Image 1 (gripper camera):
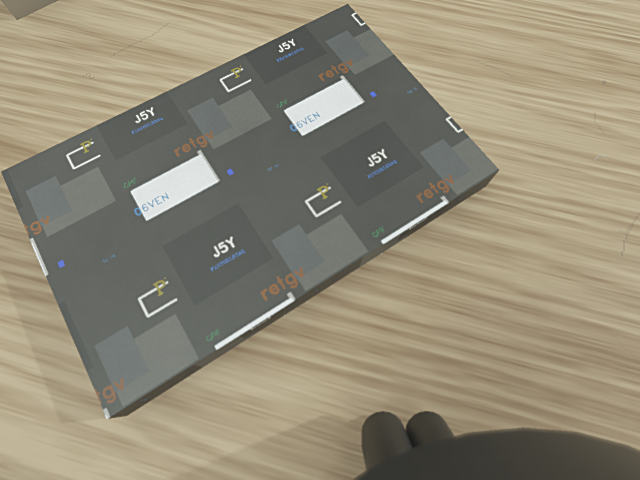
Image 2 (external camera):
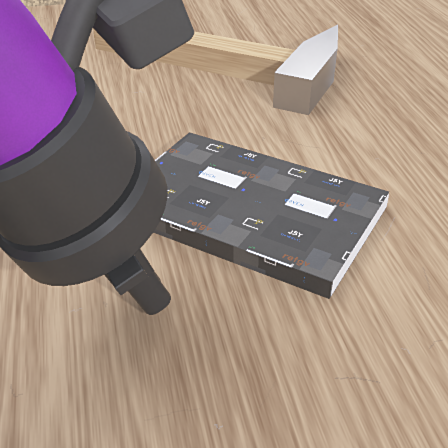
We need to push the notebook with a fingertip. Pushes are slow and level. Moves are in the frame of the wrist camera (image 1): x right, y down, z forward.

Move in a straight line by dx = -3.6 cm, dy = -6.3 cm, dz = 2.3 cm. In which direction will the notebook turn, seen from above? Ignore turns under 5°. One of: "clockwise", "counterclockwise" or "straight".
straight

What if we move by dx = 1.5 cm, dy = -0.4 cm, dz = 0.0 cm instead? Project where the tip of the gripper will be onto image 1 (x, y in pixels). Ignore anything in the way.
(453, 424)
